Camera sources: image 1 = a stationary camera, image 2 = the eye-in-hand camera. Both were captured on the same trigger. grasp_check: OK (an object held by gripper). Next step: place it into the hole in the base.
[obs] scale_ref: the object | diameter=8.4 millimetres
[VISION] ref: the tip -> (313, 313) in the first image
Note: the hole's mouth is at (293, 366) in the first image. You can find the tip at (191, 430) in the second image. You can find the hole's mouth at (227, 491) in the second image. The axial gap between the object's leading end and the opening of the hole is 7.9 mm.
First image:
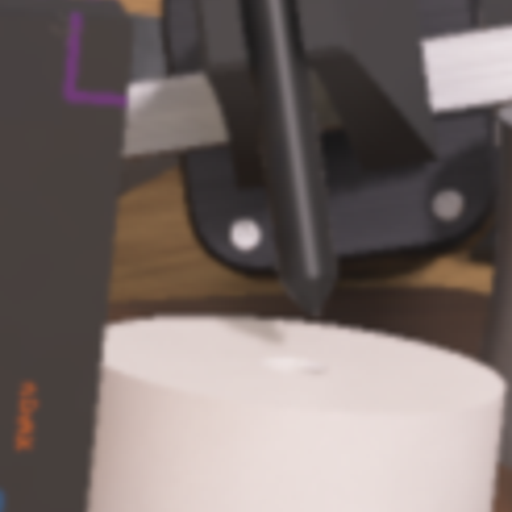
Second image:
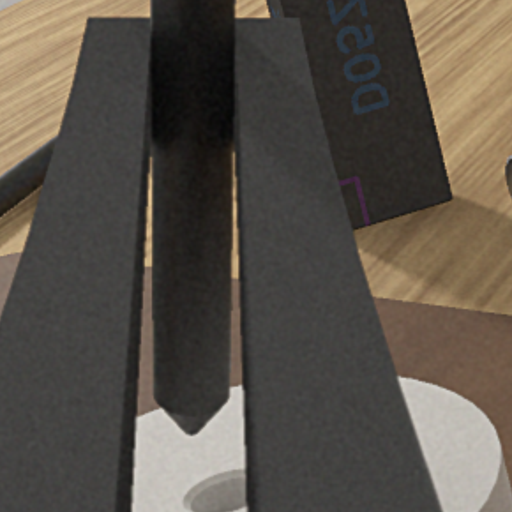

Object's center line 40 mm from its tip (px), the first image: (274, 37)
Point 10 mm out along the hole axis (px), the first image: (301, 297)
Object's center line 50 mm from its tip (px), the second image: (193, 10)
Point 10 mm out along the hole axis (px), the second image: (204, 407)
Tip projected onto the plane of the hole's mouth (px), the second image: (209, 496)
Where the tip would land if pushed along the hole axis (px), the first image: (308, 367)
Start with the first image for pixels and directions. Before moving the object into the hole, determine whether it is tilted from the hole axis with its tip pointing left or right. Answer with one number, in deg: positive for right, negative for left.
14
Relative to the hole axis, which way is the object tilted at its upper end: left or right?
Left
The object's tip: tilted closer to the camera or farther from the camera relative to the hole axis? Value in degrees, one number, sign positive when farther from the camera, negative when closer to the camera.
-14
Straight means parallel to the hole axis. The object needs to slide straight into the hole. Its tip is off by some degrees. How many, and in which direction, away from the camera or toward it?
14 degrees, toward the camera.
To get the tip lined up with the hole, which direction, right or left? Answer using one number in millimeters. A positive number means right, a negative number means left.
-2.0
